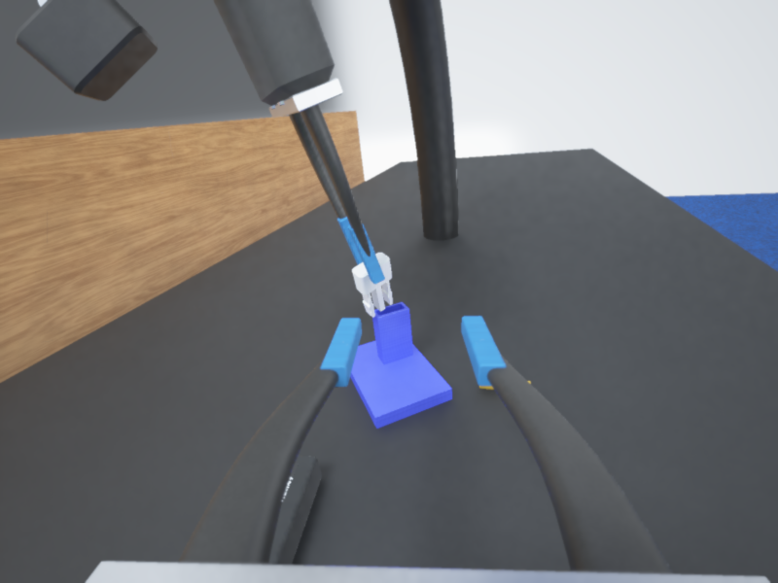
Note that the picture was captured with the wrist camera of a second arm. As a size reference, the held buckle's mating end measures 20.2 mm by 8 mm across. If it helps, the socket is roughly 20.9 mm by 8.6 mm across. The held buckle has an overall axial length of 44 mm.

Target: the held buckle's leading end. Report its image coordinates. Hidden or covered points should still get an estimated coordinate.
[379, 307]
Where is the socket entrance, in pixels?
[390, 309]
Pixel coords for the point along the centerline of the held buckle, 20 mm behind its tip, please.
[375, 288]
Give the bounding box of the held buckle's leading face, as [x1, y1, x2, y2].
[366, 297, 392, 317]
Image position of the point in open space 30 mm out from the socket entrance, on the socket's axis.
[385, 272]
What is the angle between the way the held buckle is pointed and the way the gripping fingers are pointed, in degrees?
20 degrees
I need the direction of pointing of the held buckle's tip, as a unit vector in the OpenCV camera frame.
[0.11, 0.67, 0.74]
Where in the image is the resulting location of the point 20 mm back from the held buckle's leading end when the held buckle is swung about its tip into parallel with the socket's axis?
[376, 282]
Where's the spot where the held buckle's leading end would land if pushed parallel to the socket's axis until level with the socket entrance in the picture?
[380, 313]
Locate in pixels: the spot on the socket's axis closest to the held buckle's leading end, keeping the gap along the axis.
[389, 303]
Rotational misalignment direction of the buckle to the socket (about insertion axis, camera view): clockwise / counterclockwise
counterclockwise
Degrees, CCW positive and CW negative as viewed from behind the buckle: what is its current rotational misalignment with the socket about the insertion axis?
15°
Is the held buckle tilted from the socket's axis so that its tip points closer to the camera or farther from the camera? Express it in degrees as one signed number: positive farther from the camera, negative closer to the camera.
21
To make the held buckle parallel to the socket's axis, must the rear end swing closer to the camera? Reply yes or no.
No
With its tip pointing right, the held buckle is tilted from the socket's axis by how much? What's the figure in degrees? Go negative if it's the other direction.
2
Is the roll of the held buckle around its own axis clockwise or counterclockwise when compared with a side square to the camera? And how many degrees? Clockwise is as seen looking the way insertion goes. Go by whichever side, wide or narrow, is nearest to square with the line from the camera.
Counterclockwise, 30 degrees
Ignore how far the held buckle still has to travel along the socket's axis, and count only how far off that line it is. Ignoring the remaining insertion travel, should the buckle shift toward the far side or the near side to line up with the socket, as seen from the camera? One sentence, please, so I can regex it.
It should shift toward the far side.
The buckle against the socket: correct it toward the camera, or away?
away
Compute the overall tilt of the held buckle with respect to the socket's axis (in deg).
22 degrees
